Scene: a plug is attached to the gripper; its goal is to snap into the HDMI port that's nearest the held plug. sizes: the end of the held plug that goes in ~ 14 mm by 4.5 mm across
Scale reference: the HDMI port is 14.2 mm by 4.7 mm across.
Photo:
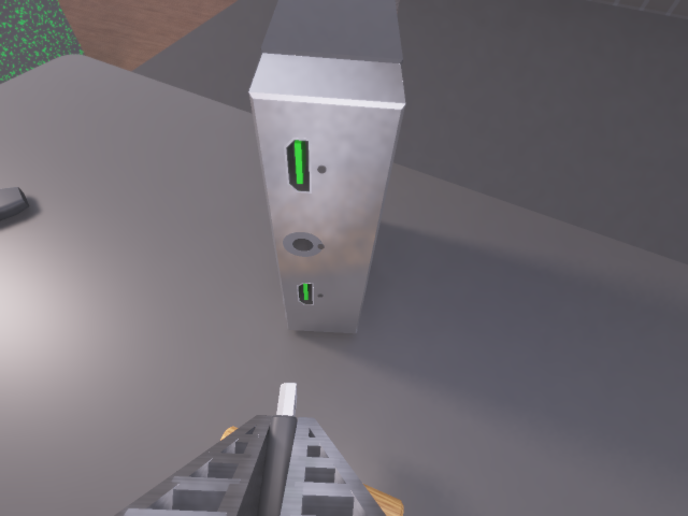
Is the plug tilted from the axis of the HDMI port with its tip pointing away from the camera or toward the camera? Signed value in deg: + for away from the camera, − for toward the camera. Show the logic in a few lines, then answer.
If it were straight, the plug would be seen about 75° from end-on
It's seen about 75° from end-on
Its back end leans 75 - 75 = 0°
Answer: 0
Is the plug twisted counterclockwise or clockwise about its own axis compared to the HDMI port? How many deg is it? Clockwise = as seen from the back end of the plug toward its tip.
clockwise, 1°
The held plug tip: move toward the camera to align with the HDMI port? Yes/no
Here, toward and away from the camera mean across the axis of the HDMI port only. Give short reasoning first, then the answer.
Tip at (289, 389), HDMI port at (305, 294)
Gap along the axis ≈ 31.6 mm
Pushed straight in, it lands at (300, 297)
Its miss has a component of 3.8 px away from the camera
Scale that way ≈ 1.41 px/mm
Offset = 3.8 / 1.41 = 2.7 mm
Answer: yes
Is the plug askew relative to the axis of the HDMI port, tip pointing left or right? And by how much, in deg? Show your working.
Tip at (289, 389)
30 mm back along its center line: (274, 511)
If it were straight, that would be at (274, 511)
The difference has a component of 0.0 px right
At about 4.01 px/mm, that's 0.0 / 4.01 = 0.0 mm
Its back end leans asin(0.0 / 30) = 0° that way
Answer: 0°
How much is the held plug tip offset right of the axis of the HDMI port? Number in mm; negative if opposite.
-1.8
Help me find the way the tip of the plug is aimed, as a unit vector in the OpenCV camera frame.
[0.03, -0.81, 0.59]
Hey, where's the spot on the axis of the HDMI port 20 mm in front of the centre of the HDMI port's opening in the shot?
(299, 349)
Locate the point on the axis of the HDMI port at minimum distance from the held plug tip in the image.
(295, 387)
